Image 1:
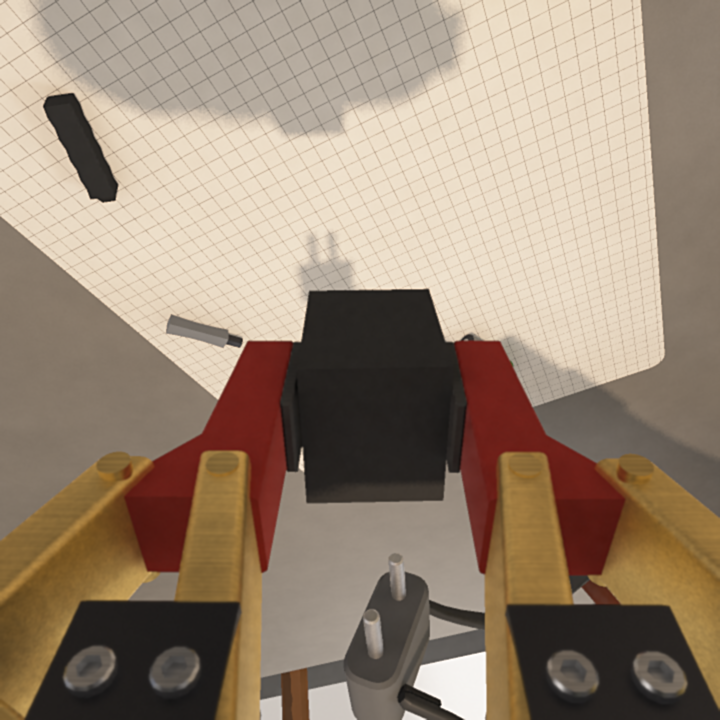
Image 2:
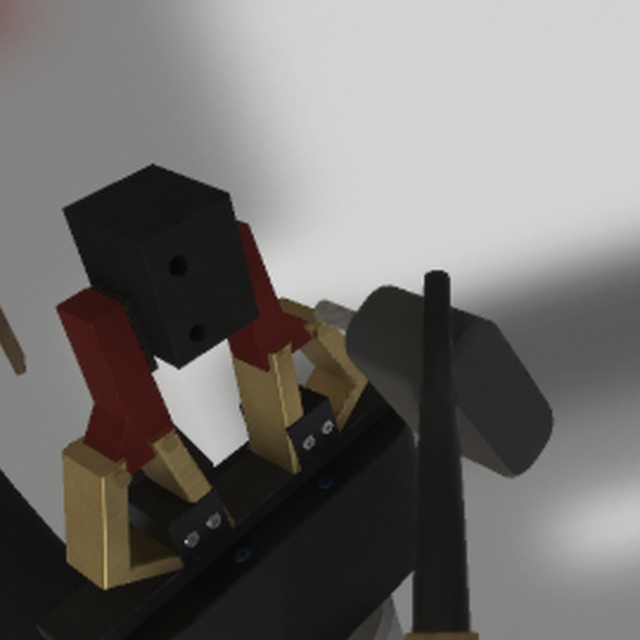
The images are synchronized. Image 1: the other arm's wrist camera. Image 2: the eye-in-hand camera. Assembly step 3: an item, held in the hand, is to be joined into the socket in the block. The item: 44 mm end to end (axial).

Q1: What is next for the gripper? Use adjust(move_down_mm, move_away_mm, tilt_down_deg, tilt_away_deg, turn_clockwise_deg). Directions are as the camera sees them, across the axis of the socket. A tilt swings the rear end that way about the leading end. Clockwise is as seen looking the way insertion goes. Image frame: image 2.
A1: adjust(7.2, 5.1, 1, 7, 24)
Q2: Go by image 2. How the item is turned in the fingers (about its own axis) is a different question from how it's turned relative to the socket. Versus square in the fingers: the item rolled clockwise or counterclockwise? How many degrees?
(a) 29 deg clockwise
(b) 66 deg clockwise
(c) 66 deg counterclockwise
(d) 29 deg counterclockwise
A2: d
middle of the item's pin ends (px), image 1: (384, 585)
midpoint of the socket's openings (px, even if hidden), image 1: (397, 452)
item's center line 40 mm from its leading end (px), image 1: (392, 663)
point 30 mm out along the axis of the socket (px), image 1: (395, 552)
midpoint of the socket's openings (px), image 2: (188, 300)
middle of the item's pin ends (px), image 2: (345, 337)
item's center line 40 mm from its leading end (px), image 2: (489, 399)
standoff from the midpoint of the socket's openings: 51.6 mm
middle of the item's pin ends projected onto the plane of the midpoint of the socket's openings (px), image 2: (186, 265)
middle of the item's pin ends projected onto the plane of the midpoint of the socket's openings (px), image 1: (385, 430)
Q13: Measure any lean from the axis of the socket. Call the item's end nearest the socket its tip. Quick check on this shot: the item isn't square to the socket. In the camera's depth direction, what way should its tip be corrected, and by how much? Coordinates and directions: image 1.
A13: Away from the camera, 6°
